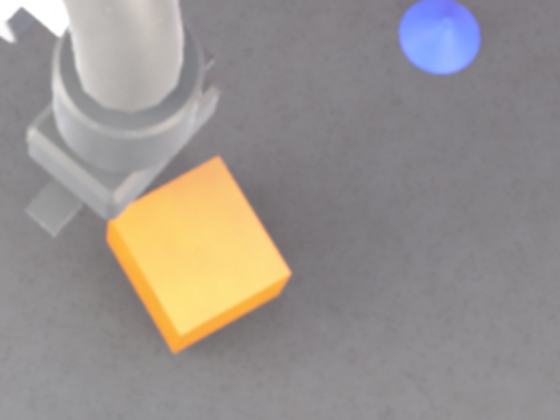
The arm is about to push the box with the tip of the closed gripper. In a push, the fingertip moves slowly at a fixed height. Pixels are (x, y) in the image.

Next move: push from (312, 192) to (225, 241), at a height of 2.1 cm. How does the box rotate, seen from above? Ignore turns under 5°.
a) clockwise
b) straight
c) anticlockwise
b
